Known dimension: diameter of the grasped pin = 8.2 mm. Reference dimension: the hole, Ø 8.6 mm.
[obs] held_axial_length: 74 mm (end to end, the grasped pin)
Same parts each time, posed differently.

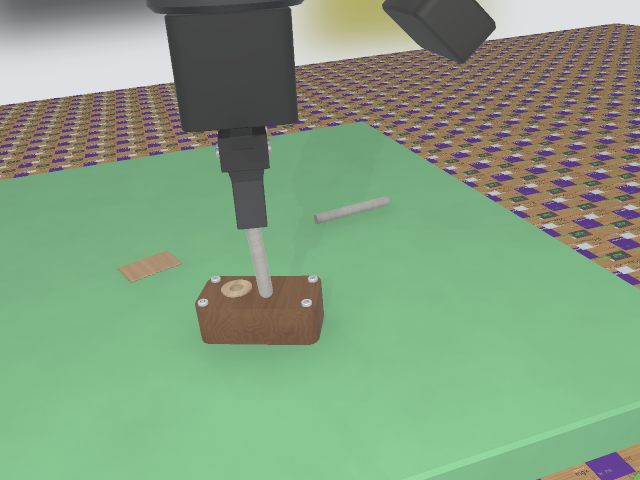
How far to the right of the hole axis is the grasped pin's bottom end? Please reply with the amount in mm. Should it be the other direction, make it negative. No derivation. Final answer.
+17.4

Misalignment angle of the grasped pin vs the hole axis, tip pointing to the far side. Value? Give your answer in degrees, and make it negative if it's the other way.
+1

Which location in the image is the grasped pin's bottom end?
(267,296)

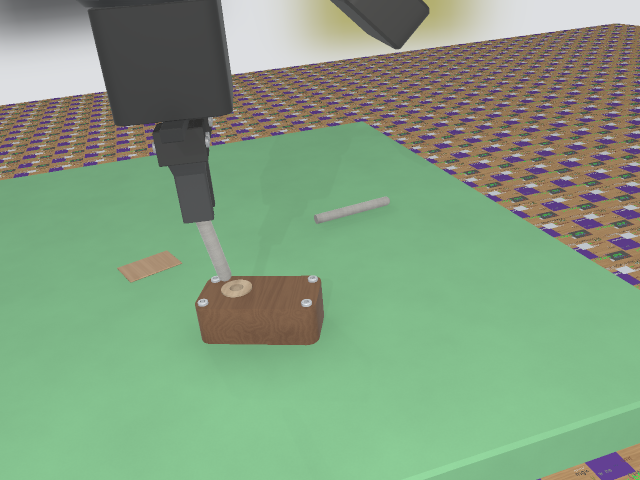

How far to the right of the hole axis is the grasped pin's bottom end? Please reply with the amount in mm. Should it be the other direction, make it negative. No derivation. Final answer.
-5.1

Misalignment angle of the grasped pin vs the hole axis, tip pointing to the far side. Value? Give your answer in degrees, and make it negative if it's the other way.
+10

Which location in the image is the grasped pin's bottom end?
(226,279)

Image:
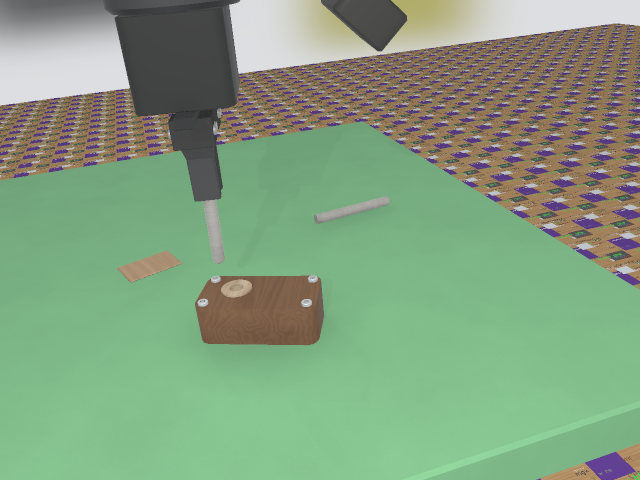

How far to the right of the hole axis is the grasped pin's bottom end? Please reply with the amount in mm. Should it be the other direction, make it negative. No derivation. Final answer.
-8.1

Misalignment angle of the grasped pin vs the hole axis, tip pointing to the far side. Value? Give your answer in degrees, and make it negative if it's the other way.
+3

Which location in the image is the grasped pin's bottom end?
(219,262)

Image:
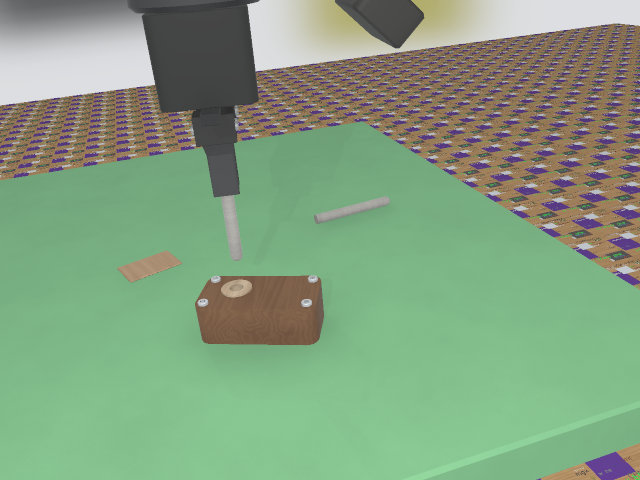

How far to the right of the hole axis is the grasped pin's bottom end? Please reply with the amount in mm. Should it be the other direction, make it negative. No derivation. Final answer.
+3.3

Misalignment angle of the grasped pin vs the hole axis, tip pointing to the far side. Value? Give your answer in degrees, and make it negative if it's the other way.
0

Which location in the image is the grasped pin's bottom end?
(237,260)

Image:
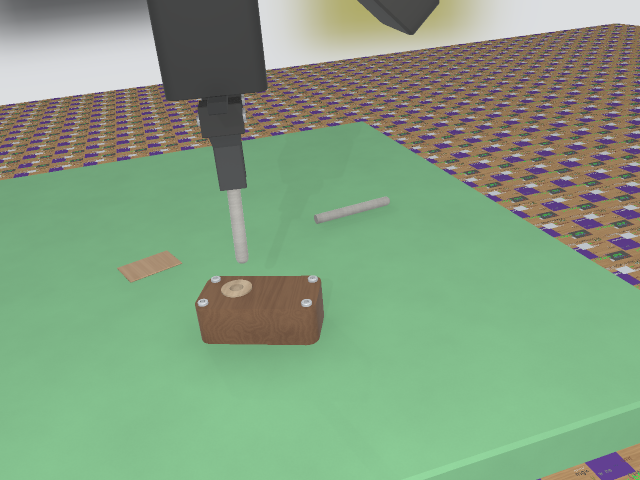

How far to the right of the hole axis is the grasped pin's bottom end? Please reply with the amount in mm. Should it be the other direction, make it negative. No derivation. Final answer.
+6.3

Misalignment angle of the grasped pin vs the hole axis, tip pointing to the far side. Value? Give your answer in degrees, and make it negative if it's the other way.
-12

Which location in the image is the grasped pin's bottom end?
(243,263)

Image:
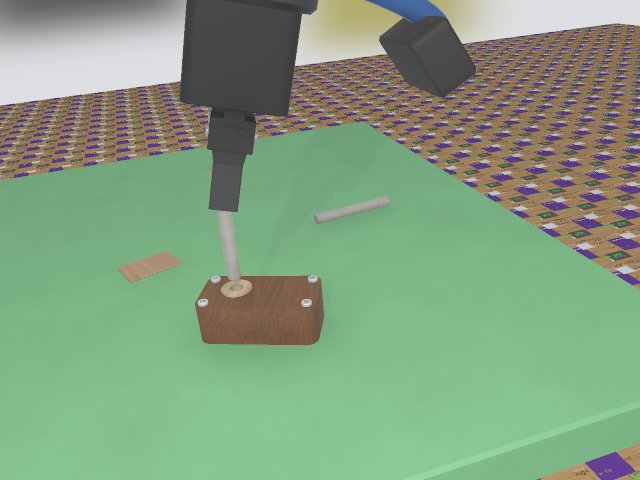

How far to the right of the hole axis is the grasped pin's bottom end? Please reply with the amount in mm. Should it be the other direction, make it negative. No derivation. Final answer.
-0.2

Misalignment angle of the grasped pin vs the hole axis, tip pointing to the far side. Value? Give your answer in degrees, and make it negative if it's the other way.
0

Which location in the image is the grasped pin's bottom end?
(235,280)

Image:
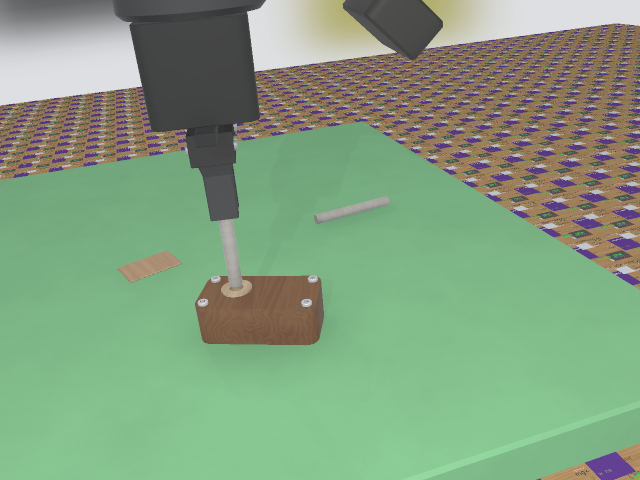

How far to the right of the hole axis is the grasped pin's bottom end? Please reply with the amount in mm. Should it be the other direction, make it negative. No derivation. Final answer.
0.0

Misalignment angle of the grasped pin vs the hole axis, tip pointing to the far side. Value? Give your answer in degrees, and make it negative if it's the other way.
0

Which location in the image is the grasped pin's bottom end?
(236,287)

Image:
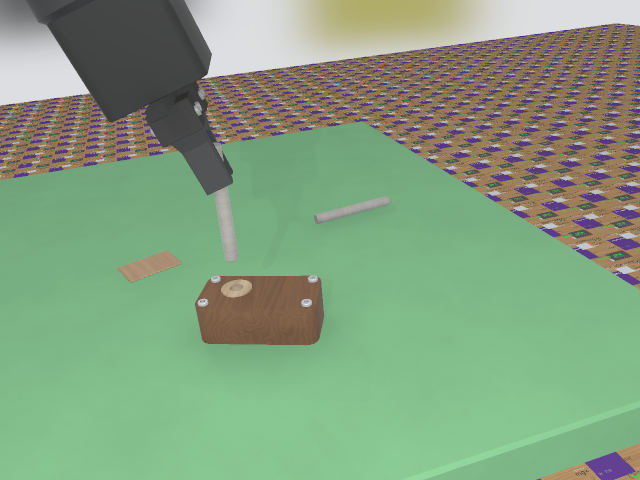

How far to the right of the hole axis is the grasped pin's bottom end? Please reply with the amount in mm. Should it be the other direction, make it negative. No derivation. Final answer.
+0.1

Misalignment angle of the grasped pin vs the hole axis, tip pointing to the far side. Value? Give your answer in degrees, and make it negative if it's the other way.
0

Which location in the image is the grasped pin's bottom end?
(232,261)
